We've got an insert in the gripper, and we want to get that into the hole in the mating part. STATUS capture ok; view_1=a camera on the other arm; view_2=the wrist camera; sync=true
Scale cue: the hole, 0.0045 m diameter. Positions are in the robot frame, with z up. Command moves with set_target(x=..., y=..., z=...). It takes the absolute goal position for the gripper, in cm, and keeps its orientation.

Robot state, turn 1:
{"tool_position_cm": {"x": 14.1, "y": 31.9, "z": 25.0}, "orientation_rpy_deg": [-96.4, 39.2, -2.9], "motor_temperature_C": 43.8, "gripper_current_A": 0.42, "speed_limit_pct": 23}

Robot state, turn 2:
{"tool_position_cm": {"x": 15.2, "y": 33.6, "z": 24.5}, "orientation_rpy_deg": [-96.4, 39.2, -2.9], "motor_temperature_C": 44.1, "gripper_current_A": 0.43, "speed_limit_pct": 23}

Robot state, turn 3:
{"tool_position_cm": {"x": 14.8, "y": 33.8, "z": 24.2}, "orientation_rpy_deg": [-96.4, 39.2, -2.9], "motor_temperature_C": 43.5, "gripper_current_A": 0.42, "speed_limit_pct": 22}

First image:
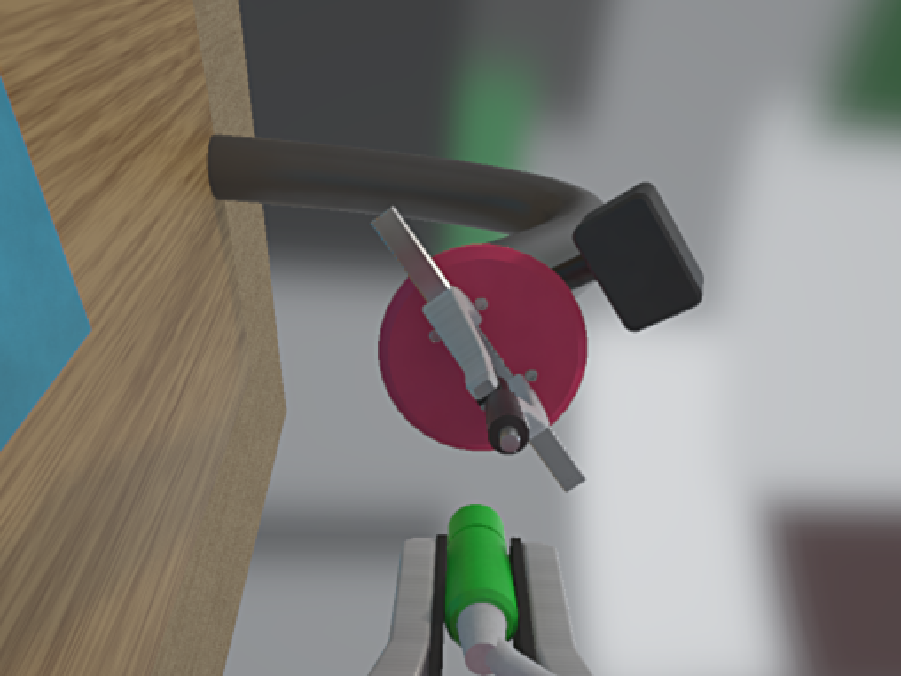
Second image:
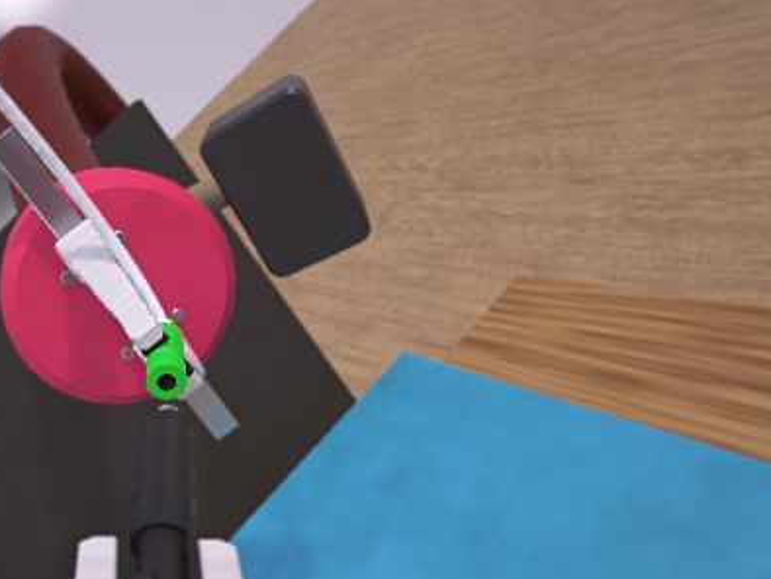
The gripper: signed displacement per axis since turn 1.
{"x": 0.7, "y": 1.9, "z": -0.8}
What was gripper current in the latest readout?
0.42 A
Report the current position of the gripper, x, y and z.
{"x": 14.8, "y": 33.8, "z": 24.2}
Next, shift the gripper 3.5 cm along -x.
set_target(x=11.3, y=33.8, z=24.2)
